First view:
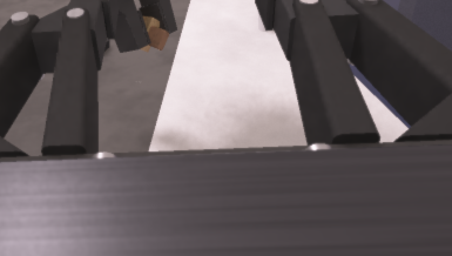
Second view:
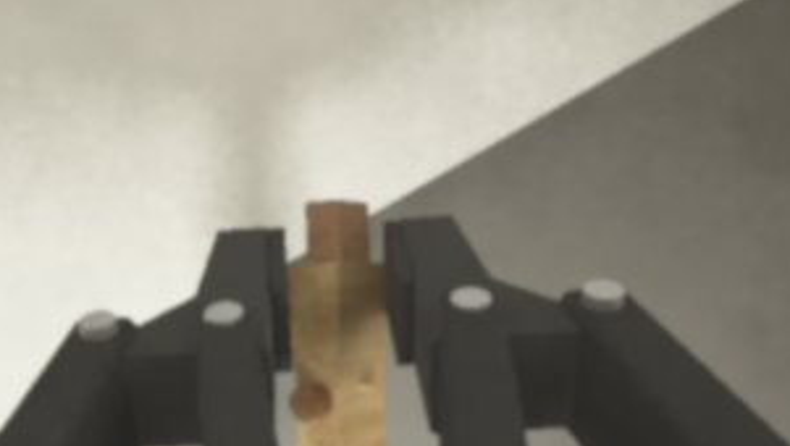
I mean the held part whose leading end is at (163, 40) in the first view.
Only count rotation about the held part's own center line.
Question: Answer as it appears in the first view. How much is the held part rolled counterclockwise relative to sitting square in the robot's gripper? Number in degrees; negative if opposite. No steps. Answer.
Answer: -32
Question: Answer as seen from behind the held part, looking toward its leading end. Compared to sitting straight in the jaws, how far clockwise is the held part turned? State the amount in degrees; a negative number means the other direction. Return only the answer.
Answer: -32
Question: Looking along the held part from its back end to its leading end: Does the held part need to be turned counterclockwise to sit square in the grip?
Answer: No
